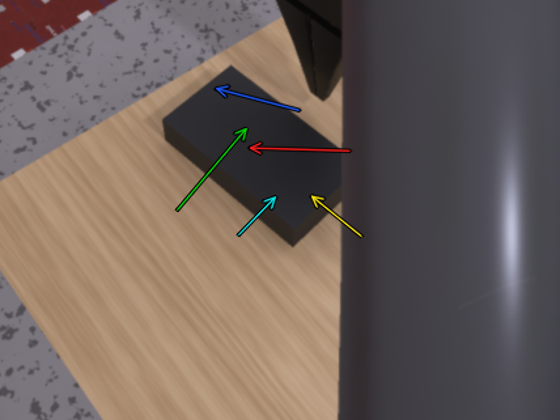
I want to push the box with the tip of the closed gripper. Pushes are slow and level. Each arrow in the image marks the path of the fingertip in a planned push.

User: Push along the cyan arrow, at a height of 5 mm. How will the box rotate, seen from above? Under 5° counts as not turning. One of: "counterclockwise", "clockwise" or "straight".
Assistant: counterclockwise
